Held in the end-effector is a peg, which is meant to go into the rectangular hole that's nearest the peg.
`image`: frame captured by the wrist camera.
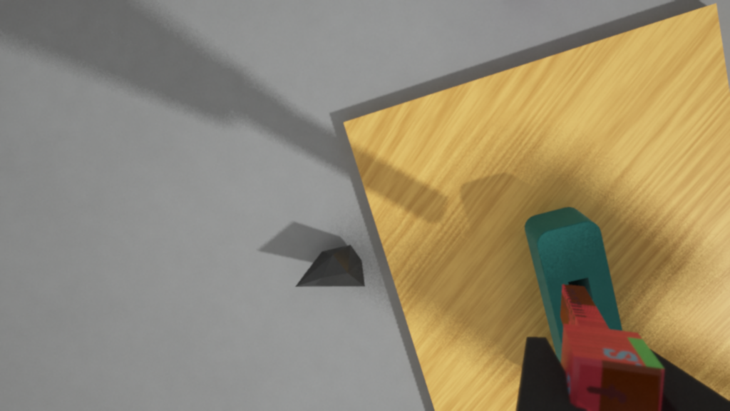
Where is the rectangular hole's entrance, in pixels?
[581, 293]

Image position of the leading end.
[572, 301]

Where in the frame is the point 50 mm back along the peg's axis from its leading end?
[599, 365]

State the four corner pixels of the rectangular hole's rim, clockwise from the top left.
[568, 282], [588, 277], [594, 305], [574, 309]

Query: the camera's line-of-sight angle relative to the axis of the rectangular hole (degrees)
30 deg

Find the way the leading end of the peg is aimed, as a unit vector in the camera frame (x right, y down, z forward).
[0.31, -0.08, 0.95]

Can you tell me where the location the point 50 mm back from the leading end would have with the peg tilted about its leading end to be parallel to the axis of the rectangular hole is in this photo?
[644, 402]

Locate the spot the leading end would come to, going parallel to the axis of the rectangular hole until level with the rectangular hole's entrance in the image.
[560, 285]

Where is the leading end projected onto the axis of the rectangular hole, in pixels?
[594, 310]

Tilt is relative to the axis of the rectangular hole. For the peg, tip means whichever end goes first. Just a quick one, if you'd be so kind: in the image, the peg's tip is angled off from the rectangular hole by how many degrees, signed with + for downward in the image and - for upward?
+8°

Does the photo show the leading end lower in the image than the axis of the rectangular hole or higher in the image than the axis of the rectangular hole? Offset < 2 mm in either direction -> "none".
Higher

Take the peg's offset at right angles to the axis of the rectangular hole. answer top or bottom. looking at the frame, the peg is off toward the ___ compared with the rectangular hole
top

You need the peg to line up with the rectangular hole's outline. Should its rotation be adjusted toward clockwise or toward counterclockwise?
It should be adjusted toward counterclockwise.

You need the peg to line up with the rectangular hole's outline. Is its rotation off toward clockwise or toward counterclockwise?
It's off toward clockwise.

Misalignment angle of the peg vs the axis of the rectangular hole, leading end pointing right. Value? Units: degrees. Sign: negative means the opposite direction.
11

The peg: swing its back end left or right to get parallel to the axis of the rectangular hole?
Right
